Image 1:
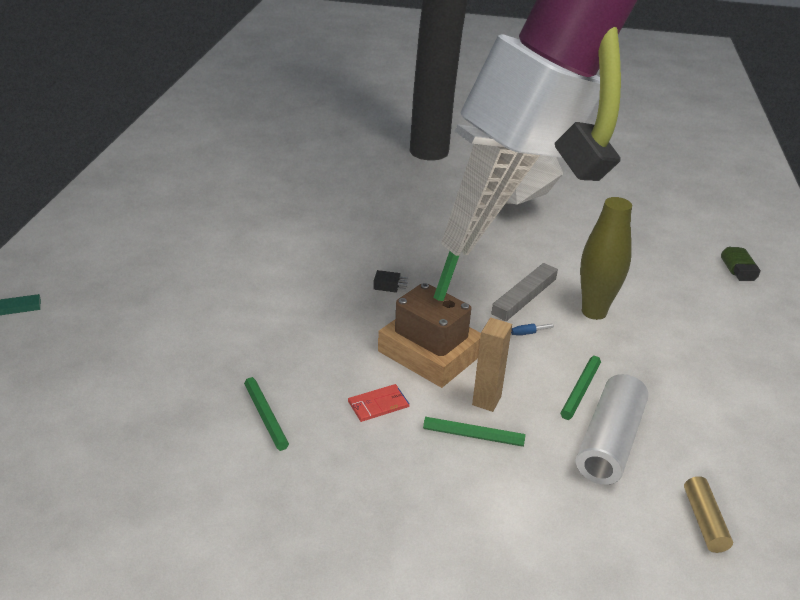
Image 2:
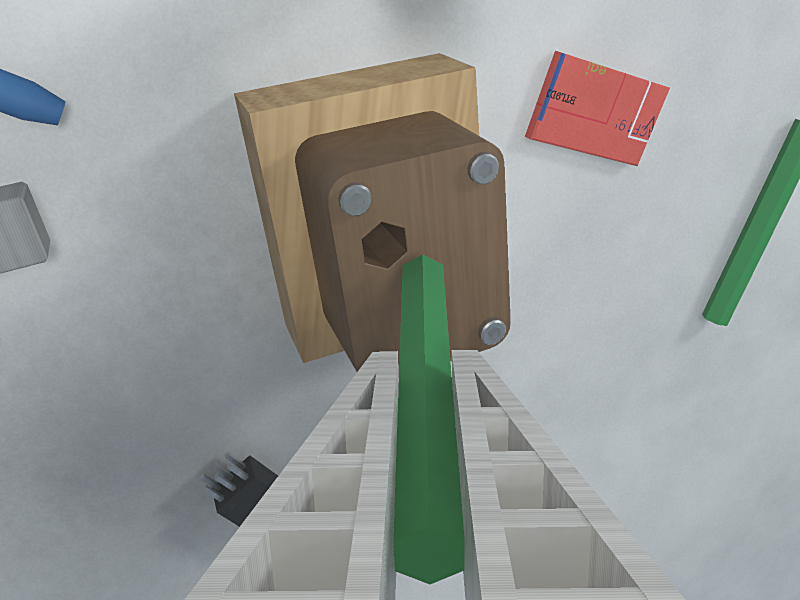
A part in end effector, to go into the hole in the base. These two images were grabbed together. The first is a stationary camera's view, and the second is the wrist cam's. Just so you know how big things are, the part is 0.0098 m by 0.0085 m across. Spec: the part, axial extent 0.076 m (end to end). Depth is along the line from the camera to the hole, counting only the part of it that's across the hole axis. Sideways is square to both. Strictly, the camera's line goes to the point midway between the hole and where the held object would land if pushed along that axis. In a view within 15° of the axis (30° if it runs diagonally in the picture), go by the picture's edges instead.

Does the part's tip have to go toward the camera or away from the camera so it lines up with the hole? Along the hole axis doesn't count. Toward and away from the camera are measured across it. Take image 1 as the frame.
Away

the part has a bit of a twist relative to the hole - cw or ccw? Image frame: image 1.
cw

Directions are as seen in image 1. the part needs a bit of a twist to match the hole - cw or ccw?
ccw

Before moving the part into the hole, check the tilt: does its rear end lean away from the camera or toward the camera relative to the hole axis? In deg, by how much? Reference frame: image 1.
Away, 16.8 deg

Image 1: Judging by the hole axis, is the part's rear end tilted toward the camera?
No

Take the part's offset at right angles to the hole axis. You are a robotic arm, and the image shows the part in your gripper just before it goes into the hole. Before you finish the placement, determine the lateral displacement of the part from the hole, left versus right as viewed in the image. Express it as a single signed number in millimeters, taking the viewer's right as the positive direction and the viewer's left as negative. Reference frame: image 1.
-8.4 mm

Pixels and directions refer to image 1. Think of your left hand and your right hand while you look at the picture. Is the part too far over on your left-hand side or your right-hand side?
It's too far over on the left-hand side.
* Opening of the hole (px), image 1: (448, 303)
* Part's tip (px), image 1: (438, 298)
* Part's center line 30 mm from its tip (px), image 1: (450, 264)
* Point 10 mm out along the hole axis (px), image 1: (449, 293)
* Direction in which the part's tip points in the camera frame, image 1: [-0.29, 0.89, 0.34]
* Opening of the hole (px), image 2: (385, 246)
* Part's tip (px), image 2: (422, 275)
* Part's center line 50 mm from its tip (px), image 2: (426, 422)
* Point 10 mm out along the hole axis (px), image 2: (401, 265)
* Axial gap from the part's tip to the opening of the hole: 5.5 mm
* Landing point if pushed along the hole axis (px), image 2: (413, 264)
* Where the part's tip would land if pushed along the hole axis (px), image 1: (438, 304)

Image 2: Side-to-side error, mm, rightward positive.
1.9 mm

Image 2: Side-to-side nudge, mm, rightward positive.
-1.9 mm
